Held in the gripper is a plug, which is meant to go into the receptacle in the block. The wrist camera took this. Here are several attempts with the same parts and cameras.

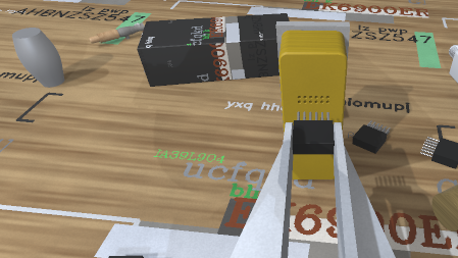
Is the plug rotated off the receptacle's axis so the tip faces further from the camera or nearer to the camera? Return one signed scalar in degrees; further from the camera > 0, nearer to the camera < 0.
+1
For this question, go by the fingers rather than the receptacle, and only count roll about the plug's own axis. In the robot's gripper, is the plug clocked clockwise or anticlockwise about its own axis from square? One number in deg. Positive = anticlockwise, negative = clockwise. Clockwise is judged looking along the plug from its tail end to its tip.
0

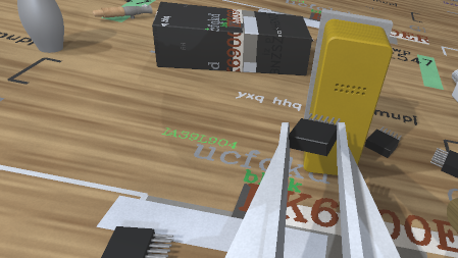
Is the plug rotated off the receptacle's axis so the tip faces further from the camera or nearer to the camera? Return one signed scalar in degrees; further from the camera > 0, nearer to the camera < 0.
+7
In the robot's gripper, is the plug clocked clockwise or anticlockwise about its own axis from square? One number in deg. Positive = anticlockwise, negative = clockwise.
-1

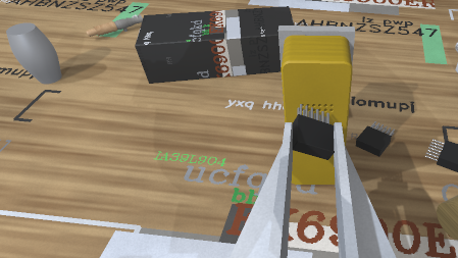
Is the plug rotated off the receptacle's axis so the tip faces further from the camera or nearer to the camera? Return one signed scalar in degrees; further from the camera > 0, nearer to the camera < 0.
-6
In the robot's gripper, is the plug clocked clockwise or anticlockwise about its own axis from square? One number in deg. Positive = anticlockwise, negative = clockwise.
-25

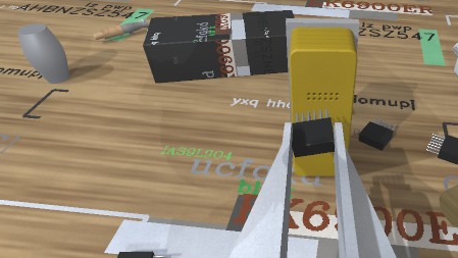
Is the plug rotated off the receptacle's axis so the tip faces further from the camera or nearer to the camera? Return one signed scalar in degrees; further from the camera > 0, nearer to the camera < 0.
-1
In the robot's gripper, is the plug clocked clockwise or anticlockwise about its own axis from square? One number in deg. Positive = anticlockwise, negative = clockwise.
+10

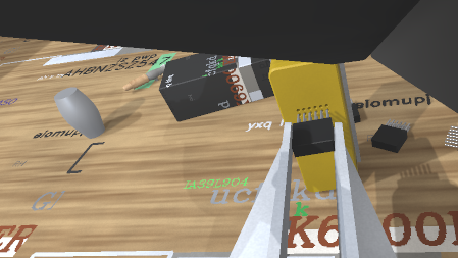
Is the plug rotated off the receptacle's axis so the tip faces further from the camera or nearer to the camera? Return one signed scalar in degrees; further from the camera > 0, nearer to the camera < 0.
0
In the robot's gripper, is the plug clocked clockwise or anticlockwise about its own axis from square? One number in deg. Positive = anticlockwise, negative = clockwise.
+12

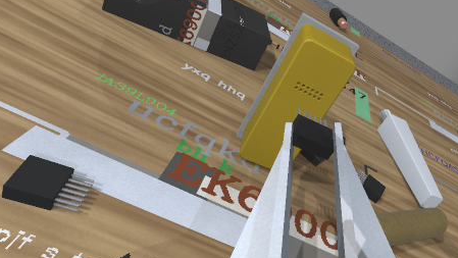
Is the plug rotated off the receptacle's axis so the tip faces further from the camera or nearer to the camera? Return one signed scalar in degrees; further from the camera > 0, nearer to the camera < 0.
0
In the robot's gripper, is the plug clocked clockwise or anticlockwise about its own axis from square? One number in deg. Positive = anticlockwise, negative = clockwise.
-30

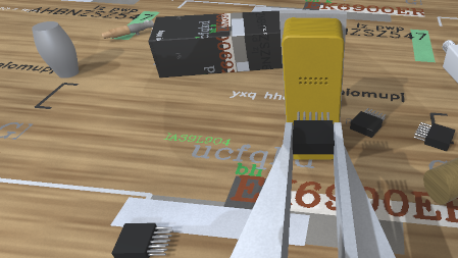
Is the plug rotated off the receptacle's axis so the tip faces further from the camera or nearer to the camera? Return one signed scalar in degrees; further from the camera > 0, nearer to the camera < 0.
0
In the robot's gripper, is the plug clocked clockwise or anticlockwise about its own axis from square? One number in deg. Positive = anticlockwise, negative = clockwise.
0

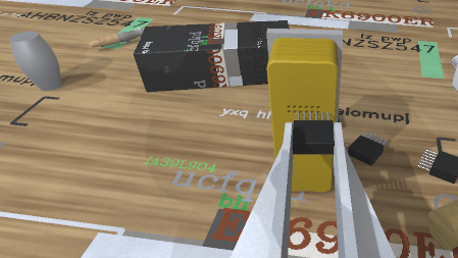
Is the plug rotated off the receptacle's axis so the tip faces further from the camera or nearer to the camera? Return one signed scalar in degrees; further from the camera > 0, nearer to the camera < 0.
0
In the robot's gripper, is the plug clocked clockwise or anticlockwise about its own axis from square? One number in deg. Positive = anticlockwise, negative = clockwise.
0
